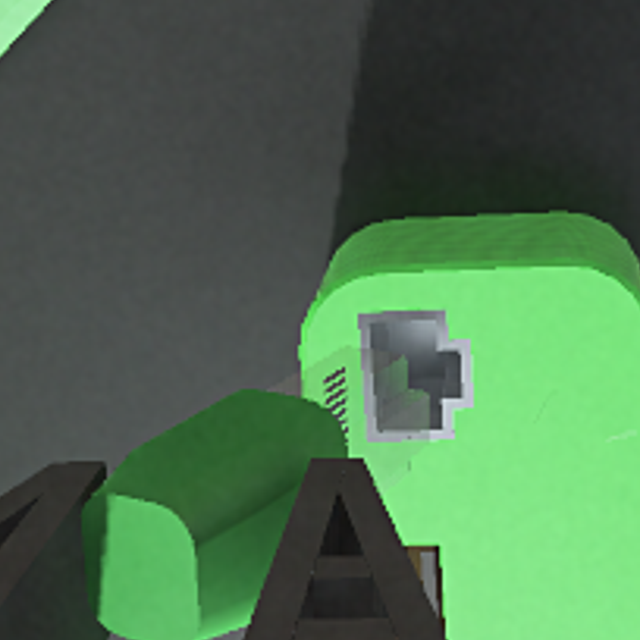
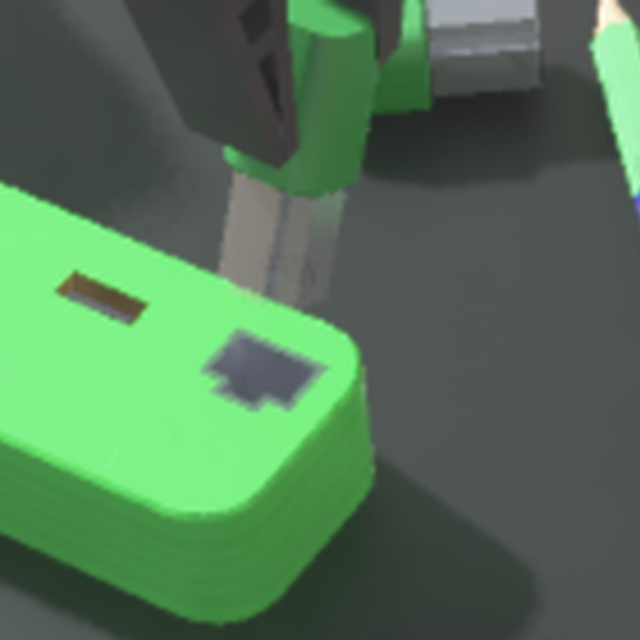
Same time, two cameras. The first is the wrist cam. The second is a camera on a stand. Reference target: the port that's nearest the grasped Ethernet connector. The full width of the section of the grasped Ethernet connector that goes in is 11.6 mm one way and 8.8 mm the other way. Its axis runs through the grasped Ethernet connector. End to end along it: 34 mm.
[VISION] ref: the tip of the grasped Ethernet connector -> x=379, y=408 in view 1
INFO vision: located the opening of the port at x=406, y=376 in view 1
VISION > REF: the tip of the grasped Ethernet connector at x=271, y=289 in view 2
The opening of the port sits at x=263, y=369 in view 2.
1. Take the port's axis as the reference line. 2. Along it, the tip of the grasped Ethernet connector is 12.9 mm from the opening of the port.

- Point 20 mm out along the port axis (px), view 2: x=246, y=247
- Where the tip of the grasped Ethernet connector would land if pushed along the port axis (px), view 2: x=281, y=367
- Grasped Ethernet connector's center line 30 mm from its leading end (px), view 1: x=175, y=546
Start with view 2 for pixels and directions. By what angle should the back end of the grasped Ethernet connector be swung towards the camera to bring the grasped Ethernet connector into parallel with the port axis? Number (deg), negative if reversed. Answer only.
19
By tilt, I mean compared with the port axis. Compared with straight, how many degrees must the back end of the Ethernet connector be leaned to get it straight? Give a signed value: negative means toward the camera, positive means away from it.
-19°
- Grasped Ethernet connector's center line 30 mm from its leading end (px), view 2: x=312, y=49
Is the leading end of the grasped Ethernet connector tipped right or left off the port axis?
Left
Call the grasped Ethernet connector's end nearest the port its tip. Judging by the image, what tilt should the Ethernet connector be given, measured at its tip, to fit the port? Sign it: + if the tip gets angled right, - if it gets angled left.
17°
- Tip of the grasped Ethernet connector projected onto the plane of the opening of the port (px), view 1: x=391, y=360
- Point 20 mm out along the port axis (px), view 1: x=388, y=457
